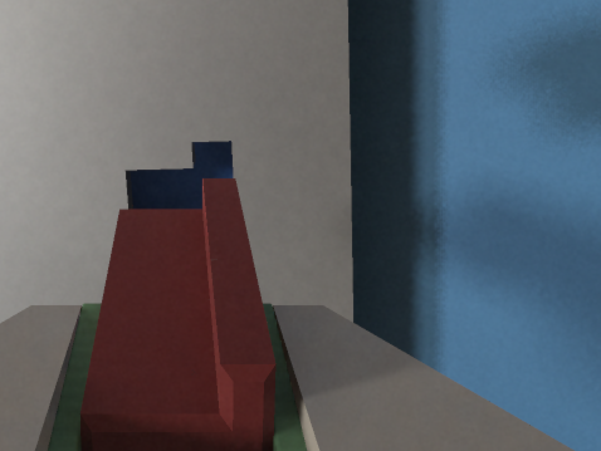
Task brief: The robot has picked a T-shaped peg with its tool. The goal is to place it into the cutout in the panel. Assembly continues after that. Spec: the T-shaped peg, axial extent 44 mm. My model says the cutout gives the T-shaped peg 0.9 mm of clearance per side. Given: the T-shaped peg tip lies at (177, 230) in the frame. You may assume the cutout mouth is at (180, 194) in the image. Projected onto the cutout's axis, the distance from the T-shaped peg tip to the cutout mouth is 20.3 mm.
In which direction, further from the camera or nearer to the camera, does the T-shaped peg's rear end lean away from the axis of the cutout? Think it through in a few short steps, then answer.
Tip at (177, 230)
30 mm back along its center line: (177, 355)
If it were straight, that would be at (133, 355)
The difference has a component of 13.7 px nearer to the camera
At about 10.86 px/mm, that's 13.7 / 10.86 = 1.3 mm
Its rear end leans asin(1.3 / 30) = 2° that way, so its tip points further from the camera
Answer: nearer

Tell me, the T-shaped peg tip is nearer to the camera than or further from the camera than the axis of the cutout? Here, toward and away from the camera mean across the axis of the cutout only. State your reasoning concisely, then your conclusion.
Tip at (177, 230), cutout at (180, 194)
Gap along the axis ≈ 20.3 mm
Pushed straight in, it lands at (195, 179)
Its miss has a component of 19.5 px nearer to the camera
Scale that way ≈ 6.93 px/mm
Offset = 19.5 / 6.93 = 2.8 mm
Answer: nearer

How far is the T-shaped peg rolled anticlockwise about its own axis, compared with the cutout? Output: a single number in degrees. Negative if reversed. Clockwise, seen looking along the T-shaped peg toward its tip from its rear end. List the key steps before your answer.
Across its tip, its midline runs from (127, 230) to (226, 230)
Matched to the cutout, that would run from (127, 233) to (226, 227)
So it's rolled about 4° clockwise
Answer: -4

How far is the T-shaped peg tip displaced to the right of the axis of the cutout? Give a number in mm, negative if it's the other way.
+1.2
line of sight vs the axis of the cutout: 19°
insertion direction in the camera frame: [0.12, -0.24, 0.96]
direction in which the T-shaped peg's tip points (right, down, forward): [0.00, -0.24, 0.97]
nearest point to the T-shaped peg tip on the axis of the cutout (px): (159, 248)
